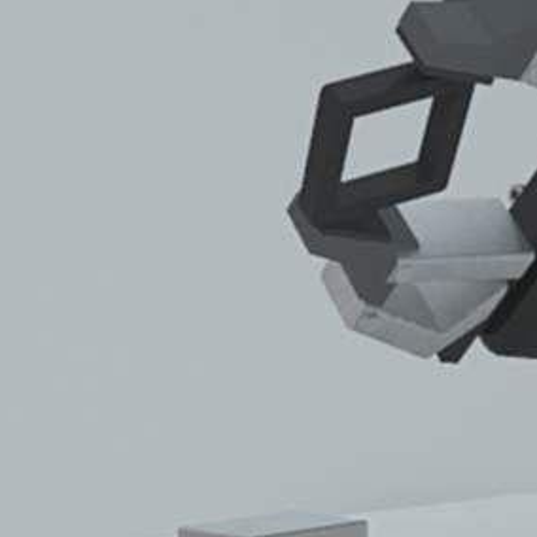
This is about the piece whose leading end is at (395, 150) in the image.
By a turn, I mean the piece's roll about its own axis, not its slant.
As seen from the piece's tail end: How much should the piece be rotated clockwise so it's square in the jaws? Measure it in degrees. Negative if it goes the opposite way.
-19
